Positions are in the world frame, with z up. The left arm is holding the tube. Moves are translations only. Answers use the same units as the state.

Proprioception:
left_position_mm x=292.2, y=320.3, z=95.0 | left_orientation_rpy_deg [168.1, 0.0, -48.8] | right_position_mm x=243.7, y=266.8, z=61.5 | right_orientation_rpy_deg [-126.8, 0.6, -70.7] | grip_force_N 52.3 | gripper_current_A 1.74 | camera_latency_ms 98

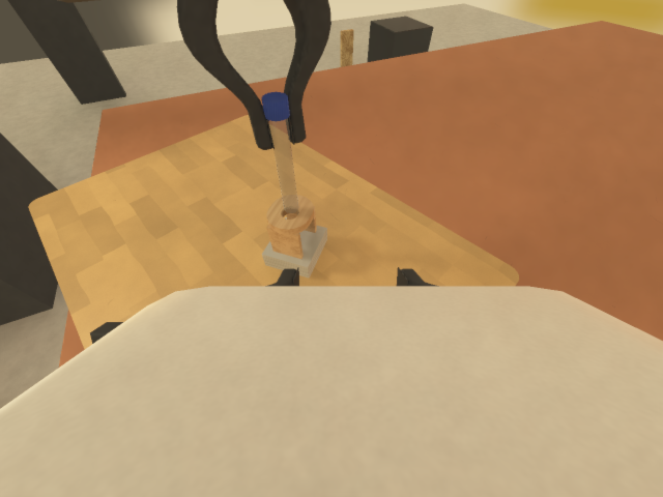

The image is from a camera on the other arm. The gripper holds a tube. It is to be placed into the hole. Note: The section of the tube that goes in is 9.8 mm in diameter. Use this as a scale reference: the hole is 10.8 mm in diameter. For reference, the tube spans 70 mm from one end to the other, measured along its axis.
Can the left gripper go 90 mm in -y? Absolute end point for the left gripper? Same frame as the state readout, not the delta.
x=292.2, y=230.3, z=95.0

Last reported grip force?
52.3 N
